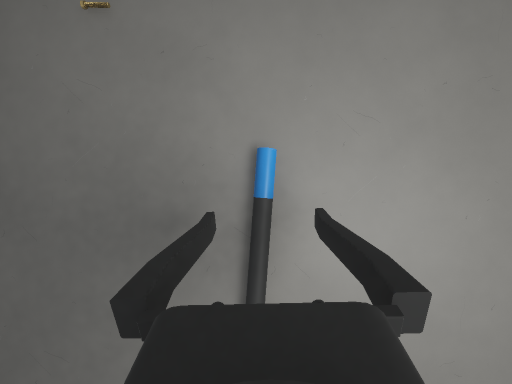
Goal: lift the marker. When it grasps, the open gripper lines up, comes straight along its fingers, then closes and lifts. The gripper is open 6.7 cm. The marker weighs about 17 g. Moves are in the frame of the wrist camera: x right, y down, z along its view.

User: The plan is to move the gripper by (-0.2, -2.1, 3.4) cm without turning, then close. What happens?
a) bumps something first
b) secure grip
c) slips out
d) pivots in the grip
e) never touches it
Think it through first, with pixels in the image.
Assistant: Open fingertips: (220, 189) and (302, 186)
Their height above the table: 1.2 cm
Way in: clear.
The fingers overlap it by 0.7 cm from their tips.
Width at the pads: 1.5 cm
Once gripped, the pads press on it about 15° from head-on.
Weight: about 17 g
Center of mass: (260, 233)
The pads can hold that.
Answer: b

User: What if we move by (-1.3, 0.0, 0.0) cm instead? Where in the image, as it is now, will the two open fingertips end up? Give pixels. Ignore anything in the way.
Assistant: (195, 220) and (294, 217)

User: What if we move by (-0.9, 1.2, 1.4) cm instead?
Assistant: (207, 235) and (298, 232)
